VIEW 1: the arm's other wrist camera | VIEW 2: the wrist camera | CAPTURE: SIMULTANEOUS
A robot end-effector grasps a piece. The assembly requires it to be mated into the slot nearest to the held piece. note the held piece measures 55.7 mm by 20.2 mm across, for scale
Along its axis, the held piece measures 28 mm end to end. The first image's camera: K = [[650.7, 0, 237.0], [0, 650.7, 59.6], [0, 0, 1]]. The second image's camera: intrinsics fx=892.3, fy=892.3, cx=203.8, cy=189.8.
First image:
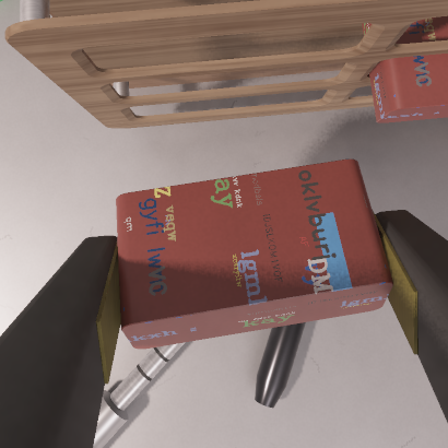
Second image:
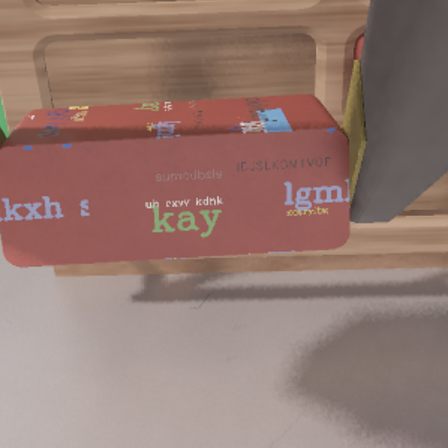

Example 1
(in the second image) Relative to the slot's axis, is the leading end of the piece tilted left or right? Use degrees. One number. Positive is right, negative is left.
-1
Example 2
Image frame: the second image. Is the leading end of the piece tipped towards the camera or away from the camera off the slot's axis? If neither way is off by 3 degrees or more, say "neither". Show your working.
If it were straight, the piece would be seen about 36° from end-on
It's seen about 14° from end-on
Its back end leans 36 - 14 = 22° towards the camera, so its leading end points away from the camera
So: away
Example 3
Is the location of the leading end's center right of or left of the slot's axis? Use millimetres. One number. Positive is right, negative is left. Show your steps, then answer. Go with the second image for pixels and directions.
Leading end at (175, 154), slot at (181, 83)
Gap along the axis ≈ 27.0 mm
Pushed straight in, it lands at (180, 78)
Its miss has a component of 1.1 px left
Scale that way ≈ 4.72 px/mm
Offset = 1.1 / 4.72 = 0.2 mm
So: -0.2
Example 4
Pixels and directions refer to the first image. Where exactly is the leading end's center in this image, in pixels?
(239, 194)
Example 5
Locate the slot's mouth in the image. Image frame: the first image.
(229, 84)
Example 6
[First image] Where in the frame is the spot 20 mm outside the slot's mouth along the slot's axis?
(236, 165)
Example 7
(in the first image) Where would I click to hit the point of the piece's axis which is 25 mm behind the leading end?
(257, 301)
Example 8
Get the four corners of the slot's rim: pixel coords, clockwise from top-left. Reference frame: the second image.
(39, 44), (317, 33), (314, 121), (55, 129)
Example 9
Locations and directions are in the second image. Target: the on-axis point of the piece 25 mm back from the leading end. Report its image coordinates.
(174, 193)
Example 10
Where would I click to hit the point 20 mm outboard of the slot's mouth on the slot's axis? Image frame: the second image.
(177, 138)
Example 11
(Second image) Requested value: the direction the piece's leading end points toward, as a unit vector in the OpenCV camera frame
[-0.02, -0.29, 0.96]
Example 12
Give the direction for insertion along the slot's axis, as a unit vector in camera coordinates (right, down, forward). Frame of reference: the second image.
[0.02, -0.62, 0.78]
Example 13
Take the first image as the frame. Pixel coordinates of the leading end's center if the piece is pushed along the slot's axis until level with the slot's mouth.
(229, 83)
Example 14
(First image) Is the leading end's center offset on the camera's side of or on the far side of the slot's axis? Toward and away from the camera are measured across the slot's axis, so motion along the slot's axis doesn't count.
camera's side
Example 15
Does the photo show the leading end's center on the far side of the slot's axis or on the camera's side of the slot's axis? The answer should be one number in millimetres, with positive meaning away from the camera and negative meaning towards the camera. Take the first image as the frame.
-1.2
